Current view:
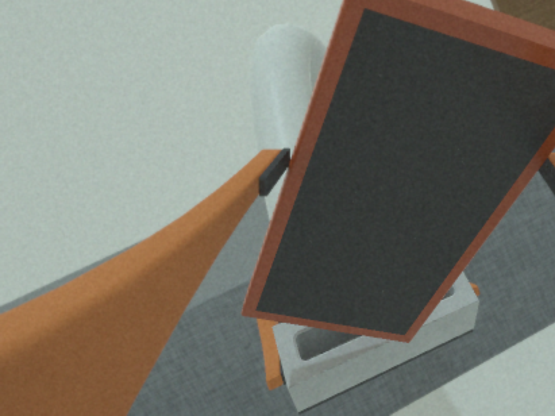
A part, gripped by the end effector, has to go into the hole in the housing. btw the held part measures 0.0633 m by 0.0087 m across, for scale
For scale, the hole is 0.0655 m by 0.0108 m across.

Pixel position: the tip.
(330, 318)
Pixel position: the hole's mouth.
(378, 313)
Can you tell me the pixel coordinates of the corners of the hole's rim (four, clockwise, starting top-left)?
(293, 335), (445, 270), (456, 292), (301, 361)
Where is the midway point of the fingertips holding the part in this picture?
(413, 157)
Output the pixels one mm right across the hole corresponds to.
2.5
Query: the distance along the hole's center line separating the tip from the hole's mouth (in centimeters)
1.47
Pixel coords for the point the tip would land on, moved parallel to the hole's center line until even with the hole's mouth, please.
(334, 335)
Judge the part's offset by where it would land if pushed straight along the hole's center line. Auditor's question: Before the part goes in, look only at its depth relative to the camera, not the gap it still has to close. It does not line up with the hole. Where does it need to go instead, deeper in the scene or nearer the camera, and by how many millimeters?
Deeper in the scene, 4.8 mm
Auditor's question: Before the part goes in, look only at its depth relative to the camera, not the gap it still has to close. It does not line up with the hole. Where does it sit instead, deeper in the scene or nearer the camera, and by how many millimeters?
Nearer the camera, 4.8 mm
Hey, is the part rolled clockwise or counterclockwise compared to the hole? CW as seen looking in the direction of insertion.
clockwise
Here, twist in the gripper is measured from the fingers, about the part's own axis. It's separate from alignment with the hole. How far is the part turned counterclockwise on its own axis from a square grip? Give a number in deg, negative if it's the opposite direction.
1
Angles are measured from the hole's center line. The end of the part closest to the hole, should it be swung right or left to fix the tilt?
It should be swung right.
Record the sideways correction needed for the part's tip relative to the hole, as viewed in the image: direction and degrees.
Right, 20°
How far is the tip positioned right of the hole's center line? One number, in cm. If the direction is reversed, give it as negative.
-1.81
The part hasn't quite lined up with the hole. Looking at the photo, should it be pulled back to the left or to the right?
It should be pulled back to the right.
